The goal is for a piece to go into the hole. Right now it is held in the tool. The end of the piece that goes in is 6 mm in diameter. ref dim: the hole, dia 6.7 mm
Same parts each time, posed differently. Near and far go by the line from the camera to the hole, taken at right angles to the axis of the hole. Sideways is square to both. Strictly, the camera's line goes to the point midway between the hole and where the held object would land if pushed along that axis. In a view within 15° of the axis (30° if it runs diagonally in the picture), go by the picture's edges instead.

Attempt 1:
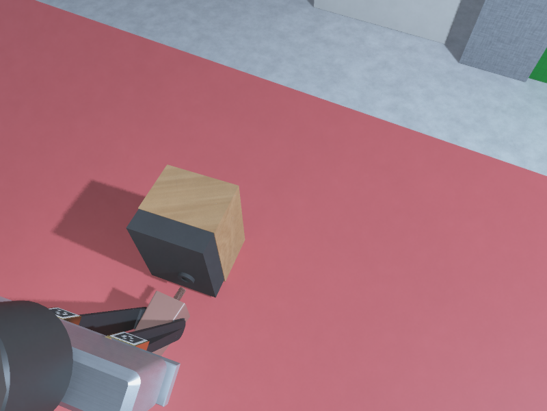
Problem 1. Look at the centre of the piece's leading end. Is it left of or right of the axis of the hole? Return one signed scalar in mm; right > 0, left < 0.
2
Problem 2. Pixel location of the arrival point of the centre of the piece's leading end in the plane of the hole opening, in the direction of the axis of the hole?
[187, 280]

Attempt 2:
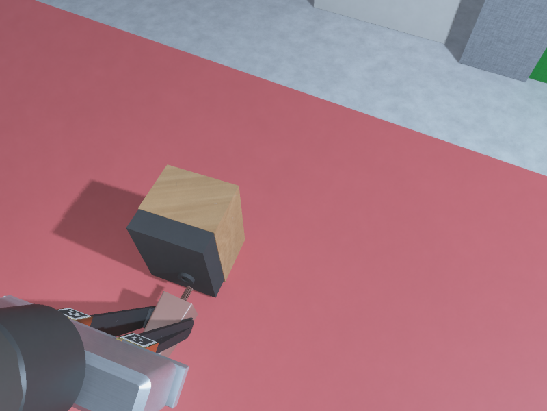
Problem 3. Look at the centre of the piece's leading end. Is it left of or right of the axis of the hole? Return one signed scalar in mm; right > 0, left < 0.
7
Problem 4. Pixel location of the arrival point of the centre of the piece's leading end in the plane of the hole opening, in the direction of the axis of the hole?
[192, 283]

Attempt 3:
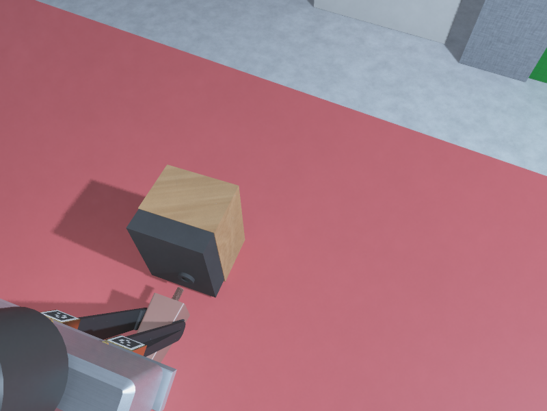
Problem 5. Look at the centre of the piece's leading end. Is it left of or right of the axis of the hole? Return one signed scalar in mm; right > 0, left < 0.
0
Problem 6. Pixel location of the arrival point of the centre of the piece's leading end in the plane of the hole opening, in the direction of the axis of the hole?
[185, 280]

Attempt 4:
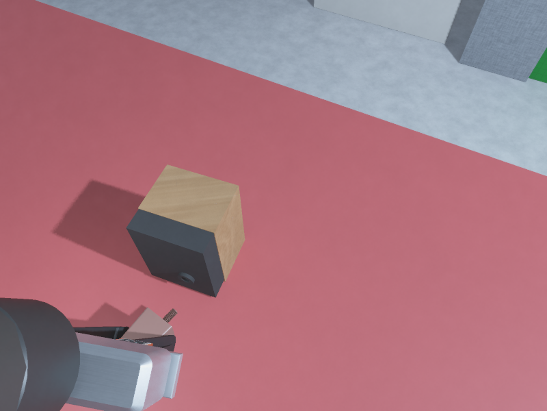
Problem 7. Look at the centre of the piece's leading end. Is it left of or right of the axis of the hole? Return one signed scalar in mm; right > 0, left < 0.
4
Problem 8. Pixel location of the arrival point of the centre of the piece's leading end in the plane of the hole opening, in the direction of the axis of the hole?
[189, 282]

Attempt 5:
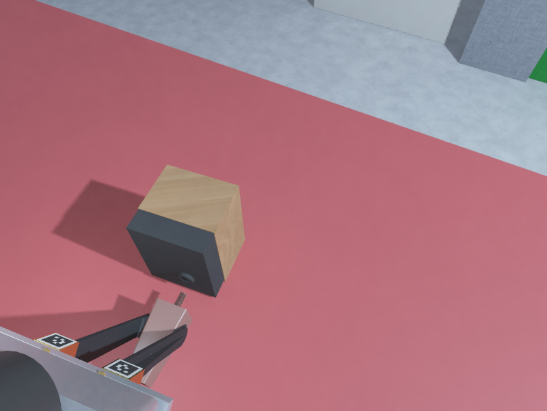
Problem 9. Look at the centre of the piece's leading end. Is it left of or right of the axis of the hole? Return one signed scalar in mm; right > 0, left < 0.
4
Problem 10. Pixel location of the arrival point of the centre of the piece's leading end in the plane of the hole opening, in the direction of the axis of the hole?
[189, 282]
